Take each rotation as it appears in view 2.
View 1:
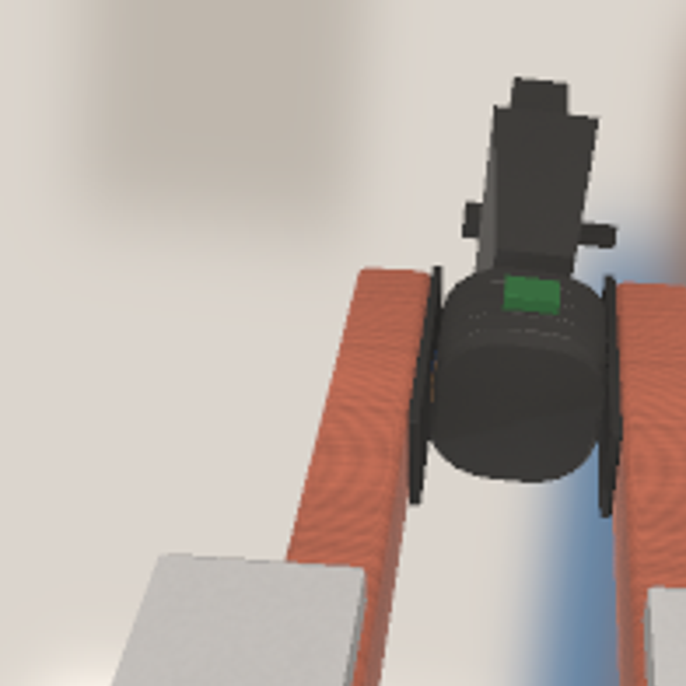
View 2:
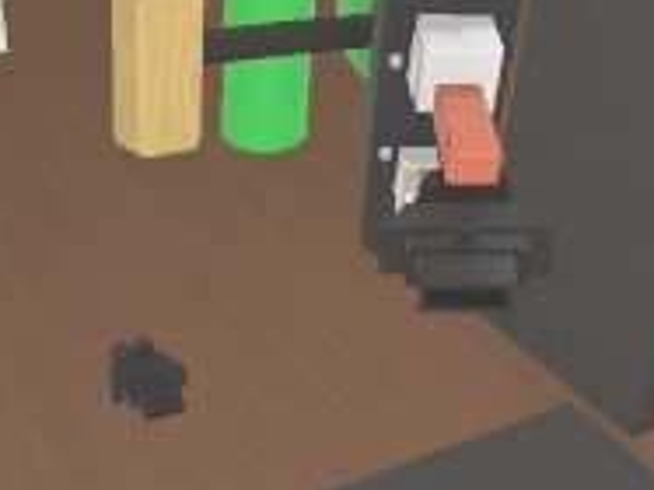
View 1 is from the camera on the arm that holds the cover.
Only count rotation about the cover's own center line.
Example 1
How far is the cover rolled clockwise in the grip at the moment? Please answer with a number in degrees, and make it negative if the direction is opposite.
-4
